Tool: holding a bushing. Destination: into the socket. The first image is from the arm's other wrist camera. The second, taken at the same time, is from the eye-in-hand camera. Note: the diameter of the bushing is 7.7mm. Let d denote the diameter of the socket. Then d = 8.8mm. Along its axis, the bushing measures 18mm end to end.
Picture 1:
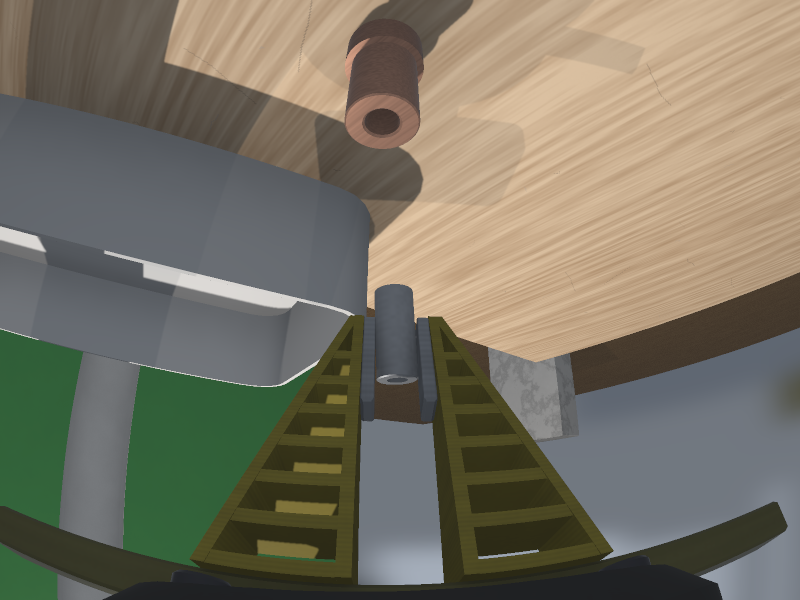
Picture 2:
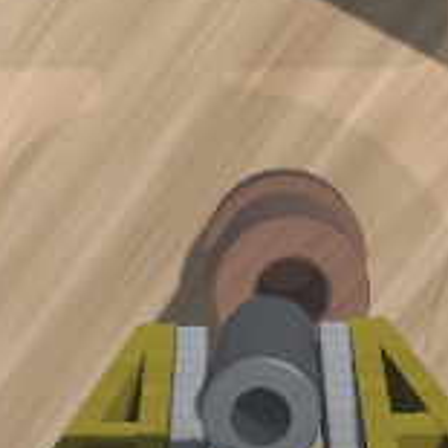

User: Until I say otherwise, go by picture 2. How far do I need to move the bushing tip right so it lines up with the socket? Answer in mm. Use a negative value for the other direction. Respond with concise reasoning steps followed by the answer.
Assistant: Tip at (268, 343), socket at (291, 296)
Gap along the axis ≈ 43.4 mm
Pushed straight in, it lands at (263, 248)
Its miss has a component of 28.0 px left
Scale that way ≈ 8.52 px/mm
Offset = 28.0 / 8.52 = 3.3 mm
=> 3.3

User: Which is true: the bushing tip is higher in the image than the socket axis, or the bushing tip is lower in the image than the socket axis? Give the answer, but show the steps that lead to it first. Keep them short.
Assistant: Tip at (268, 343), socket at (291, 296)
Gap along the axis ≈ 43.4 mm
Pushed straight in, it lands at (263, 248)
Its miss has a component of 48.4 px up in the image
Scale that way ≈ 8.36 px/mm
Offset = 48.4 / 8.36 = 5.8 mm
=> Higher

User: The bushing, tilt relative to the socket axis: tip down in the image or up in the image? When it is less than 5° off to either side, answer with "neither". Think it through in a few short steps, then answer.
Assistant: Tip at (268, 343)
10 mm back along its center line: (264, 380)
If it were straight, that would be at (270, 380)
The difference has a component of 0.5 px down in the image
At about 13.78 px/mm, that's 0.5 / 13.78 = 0.0 mm
Its tail end leans asin(0.0 / 10) = 0° that way
=> neither

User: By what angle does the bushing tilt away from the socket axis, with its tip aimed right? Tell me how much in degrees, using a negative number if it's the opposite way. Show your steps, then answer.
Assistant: Tip at (268, 343)
10 mm back along its center line: (264, 380)
If it were straight, that would be at (270, 380)
The difference has a component of 5.7 px left
At about 14.33 px/mm, that's 5.7 / 14.33 = 0.4 mm
Its tail end leans asin(0.4 / 10) = 2° that way, so its tip points right
=> 2
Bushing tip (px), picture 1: (393, 292)
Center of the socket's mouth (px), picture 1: (382, 123)
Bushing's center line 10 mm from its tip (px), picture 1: (395, 340)
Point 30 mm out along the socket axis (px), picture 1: (379, 220)
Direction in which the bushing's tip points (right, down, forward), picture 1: [-0.05, -0.91, 0.42]
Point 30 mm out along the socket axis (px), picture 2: (302, 366)
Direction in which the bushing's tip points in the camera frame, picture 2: [0.02, -0.20, 0.98]
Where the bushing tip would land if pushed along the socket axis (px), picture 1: (394, 140)
